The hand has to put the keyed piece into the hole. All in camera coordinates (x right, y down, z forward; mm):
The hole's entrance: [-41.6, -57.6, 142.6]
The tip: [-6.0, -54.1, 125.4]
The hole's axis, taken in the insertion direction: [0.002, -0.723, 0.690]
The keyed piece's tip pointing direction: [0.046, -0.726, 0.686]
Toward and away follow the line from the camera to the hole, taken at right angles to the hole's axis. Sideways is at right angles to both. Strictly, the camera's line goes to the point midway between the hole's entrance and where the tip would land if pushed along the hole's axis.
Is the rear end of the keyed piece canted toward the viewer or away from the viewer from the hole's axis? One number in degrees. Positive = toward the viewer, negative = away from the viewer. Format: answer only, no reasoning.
-1.2
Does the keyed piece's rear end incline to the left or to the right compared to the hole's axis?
left
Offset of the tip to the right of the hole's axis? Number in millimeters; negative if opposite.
29.1
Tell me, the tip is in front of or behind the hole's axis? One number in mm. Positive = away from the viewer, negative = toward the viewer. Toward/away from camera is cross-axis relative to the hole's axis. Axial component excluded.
-22.9
